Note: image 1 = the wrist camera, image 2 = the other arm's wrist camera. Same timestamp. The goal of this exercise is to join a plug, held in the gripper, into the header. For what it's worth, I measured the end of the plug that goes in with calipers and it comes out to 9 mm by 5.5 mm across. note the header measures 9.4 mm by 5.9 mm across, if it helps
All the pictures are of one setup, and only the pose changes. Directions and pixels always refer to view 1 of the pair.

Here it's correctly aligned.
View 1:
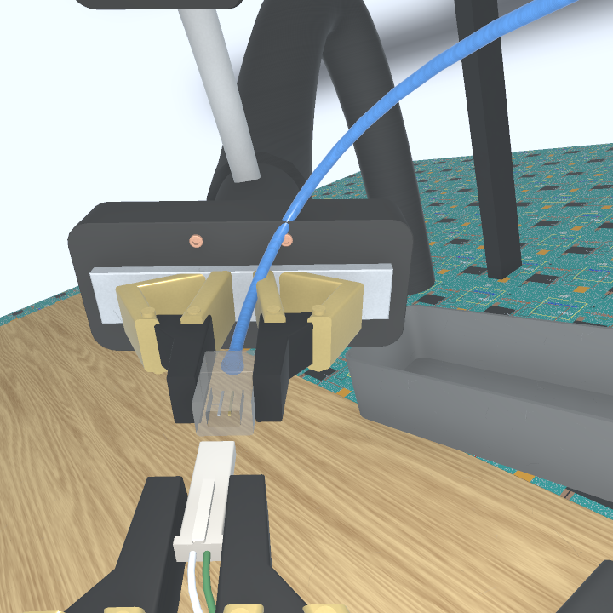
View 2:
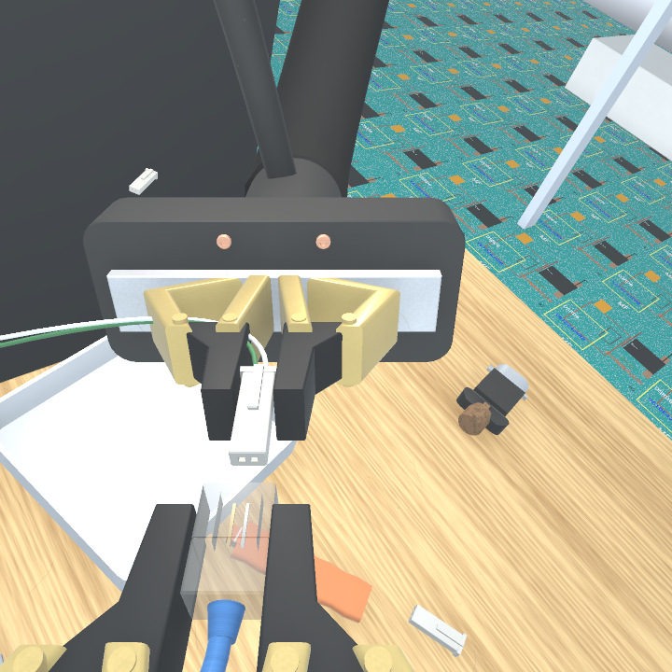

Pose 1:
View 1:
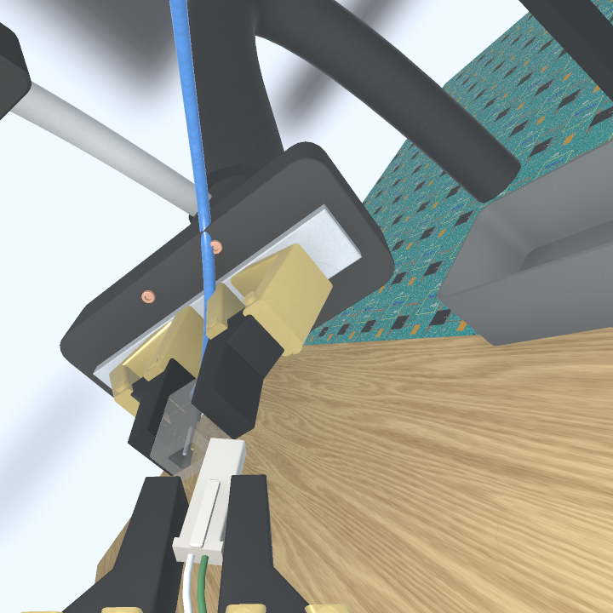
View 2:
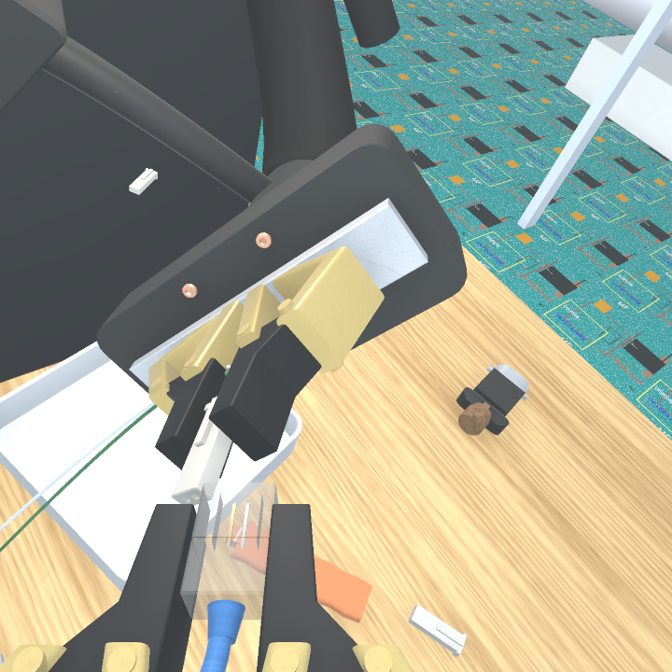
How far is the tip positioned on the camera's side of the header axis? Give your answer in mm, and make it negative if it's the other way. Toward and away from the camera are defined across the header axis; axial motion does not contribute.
8.0
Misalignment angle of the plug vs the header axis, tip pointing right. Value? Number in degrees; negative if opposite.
5.3
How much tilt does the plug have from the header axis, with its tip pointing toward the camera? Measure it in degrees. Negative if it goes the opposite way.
6.4
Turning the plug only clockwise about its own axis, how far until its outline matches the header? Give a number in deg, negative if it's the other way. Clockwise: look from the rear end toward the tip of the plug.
-36.4

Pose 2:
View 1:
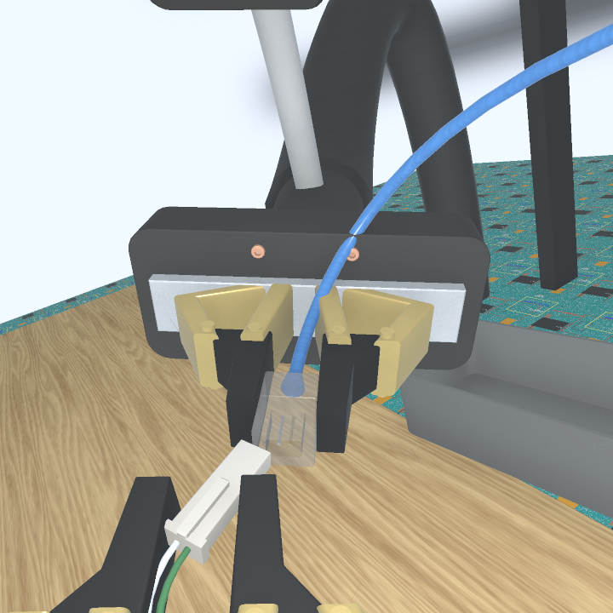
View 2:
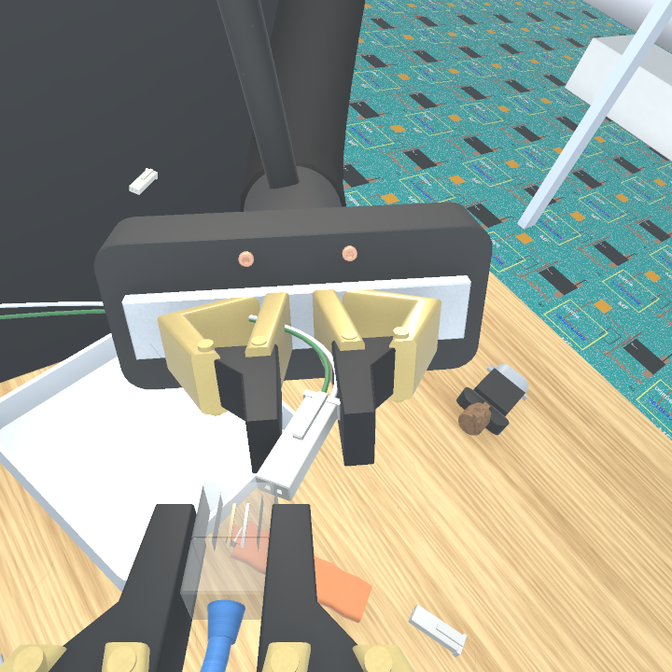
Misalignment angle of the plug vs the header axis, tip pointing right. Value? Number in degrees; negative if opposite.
22.9
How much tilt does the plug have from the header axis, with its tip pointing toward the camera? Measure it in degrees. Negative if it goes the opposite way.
4.3
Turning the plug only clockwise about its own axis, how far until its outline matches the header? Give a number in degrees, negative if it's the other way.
-2.2

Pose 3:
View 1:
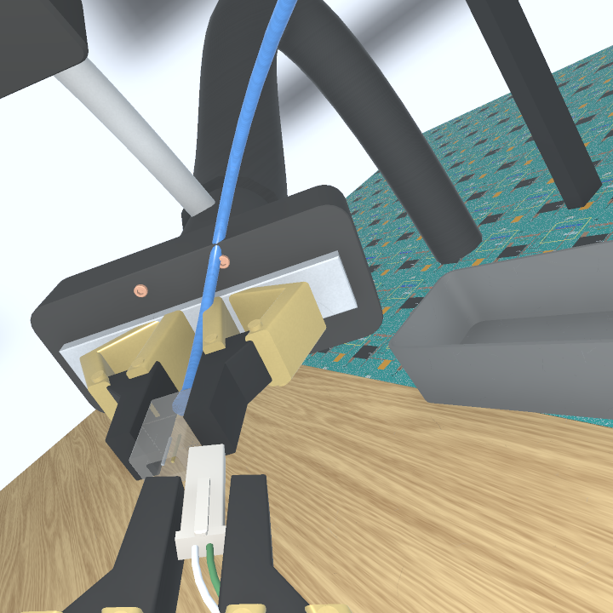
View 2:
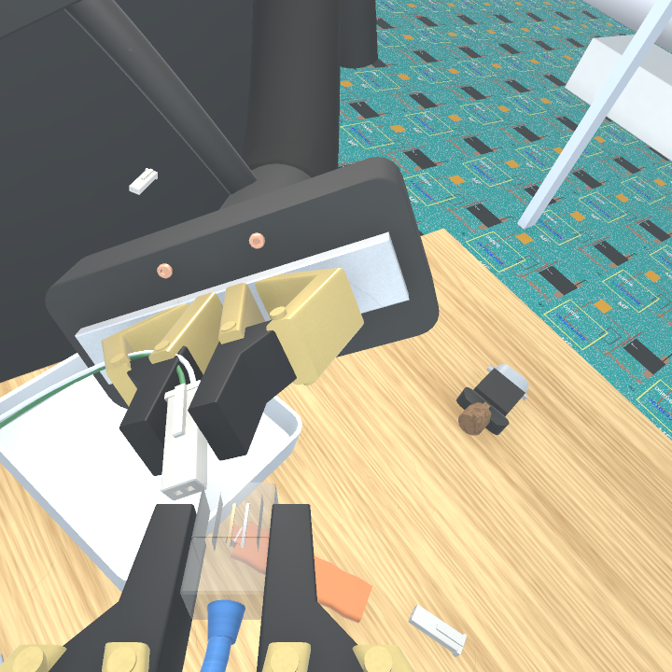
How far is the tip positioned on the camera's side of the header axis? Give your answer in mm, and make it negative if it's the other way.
9.3
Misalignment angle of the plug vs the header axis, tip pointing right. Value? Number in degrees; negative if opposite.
-5.3
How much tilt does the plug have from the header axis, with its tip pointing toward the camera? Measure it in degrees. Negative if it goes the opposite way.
-7.8
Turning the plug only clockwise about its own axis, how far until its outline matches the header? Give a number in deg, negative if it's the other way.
-20.4

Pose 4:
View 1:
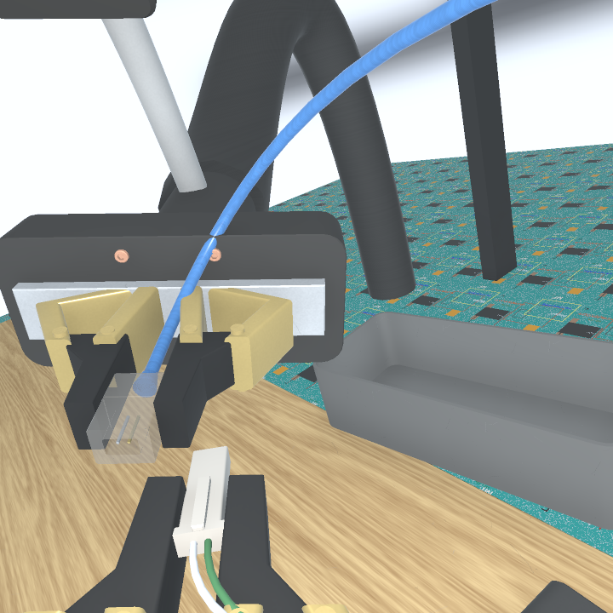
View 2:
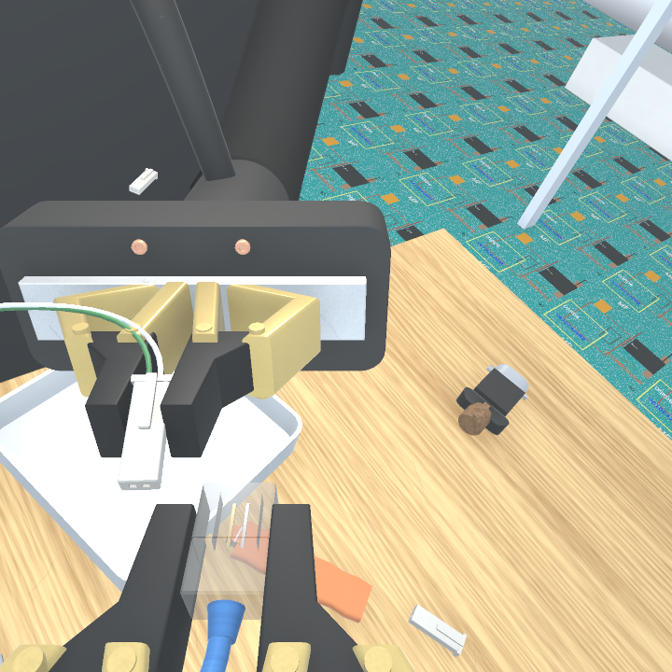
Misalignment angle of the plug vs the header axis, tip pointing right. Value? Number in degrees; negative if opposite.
-0.4
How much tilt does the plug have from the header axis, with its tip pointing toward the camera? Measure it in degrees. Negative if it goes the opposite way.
-12.2
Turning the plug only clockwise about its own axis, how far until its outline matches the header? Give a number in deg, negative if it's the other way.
5.7
